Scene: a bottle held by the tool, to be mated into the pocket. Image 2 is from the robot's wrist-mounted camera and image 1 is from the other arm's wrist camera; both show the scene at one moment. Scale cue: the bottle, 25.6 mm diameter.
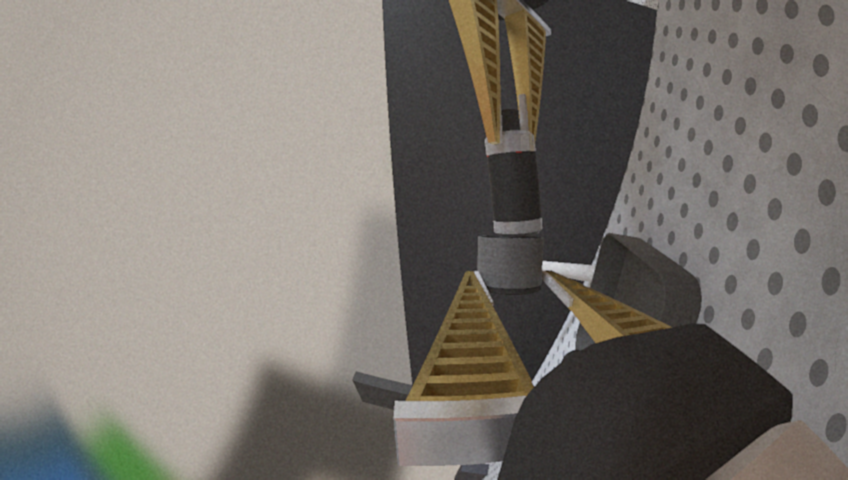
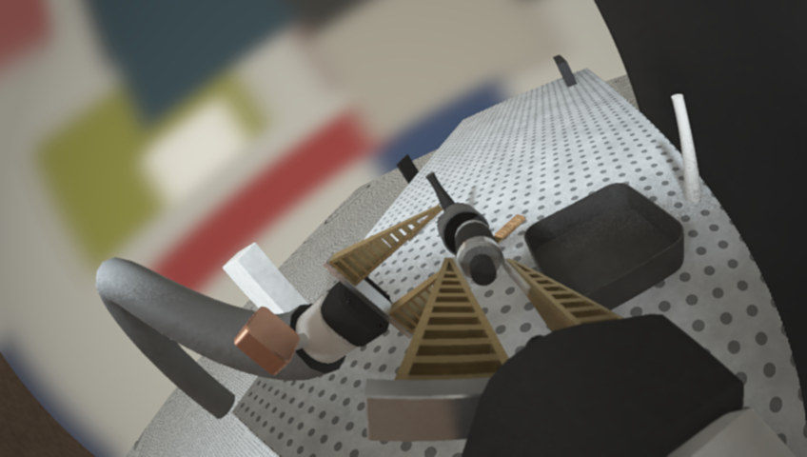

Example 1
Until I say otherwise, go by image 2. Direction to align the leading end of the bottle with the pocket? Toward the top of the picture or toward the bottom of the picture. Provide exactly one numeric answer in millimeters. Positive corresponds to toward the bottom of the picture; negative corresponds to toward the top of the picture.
-2
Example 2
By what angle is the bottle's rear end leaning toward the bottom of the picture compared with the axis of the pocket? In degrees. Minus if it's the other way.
-1
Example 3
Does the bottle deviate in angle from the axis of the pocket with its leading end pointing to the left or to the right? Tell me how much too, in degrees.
Right, 9°
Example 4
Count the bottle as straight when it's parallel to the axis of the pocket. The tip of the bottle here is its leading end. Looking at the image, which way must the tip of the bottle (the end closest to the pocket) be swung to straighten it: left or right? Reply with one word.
left
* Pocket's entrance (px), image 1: (510, 236)
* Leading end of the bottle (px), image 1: (518, 233)
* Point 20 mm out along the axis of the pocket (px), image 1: (511, 198)
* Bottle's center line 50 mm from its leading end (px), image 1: (509, 138)
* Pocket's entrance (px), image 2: (466, 233)
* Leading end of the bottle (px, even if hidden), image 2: (473, 237)
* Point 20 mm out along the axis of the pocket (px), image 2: (473, 242)
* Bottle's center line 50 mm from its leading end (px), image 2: (481, 263)
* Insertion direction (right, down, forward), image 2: [-0.02, -0.28, 0.96]
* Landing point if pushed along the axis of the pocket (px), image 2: (472, 236)
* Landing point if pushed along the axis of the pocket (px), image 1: (518, 236)
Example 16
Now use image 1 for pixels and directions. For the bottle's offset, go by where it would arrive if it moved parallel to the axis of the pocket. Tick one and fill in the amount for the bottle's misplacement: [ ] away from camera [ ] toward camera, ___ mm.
Away from camera, 3 mm
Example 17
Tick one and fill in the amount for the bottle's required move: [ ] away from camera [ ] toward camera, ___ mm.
Toward camera, 3 mm
